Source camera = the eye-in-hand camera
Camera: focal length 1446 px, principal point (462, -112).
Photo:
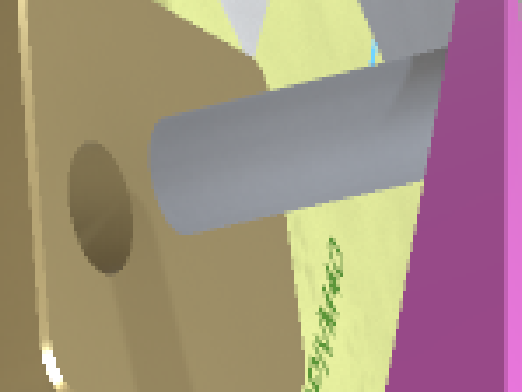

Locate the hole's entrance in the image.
(101, 207)

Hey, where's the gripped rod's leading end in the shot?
(177, 175)

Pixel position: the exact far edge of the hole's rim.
(130, 199)

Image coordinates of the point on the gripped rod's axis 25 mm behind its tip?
(408, 119)

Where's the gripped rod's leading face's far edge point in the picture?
(201, 169)

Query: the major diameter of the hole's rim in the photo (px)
134 px

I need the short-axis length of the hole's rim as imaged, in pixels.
61 px

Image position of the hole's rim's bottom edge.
(114, 273)

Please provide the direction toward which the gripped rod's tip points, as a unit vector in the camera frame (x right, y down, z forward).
[-0.95, 0.26, 0.20]

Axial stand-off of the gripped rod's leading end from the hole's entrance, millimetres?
7 mm

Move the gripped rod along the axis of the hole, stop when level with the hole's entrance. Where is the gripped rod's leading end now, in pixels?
(117, 189)

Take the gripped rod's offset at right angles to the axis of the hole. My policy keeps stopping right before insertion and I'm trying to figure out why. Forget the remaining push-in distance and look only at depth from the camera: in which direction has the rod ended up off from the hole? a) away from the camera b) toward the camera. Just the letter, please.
a
